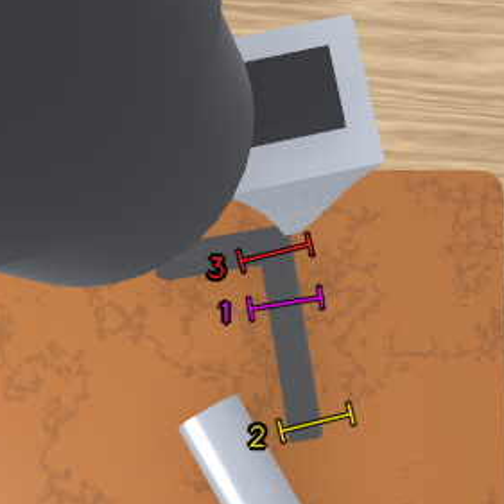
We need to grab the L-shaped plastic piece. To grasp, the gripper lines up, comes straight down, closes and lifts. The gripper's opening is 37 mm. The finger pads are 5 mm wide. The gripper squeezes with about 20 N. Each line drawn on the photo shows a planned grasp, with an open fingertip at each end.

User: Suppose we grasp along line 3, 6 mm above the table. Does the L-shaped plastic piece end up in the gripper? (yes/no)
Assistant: no
